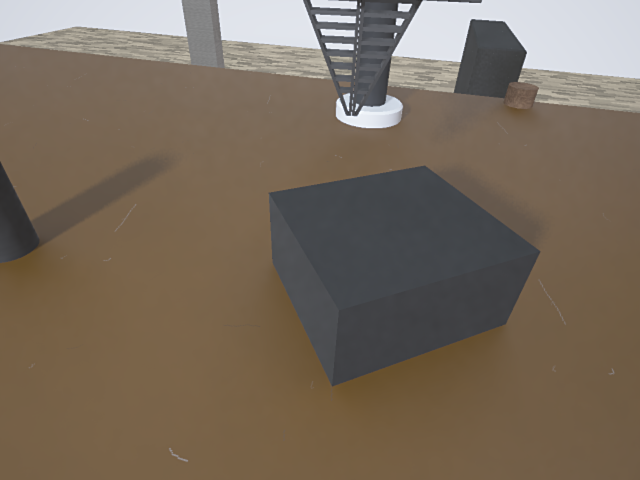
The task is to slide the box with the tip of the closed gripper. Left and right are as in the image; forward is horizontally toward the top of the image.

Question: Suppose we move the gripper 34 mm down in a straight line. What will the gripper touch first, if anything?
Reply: Nothing
